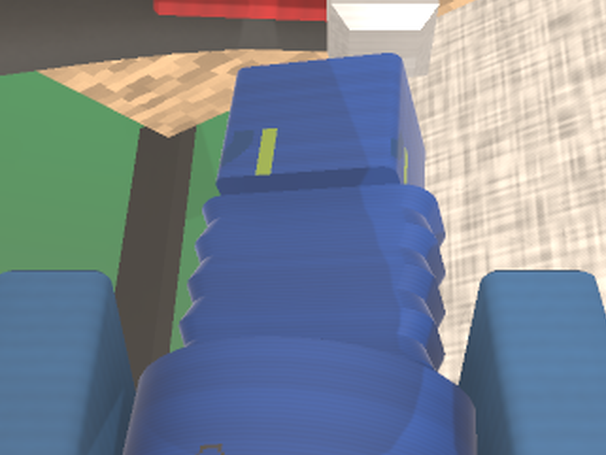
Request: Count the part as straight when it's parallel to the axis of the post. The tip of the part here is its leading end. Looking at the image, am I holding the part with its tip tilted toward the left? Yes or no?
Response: No

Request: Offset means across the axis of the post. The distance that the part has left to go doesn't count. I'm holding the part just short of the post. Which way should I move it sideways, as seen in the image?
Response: Right.

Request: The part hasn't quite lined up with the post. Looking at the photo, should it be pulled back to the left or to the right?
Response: It should be pulled back to the right.

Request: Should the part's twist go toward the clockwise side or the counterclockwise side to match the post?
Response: clockwise

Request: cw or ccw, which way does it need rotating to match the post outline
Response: cw
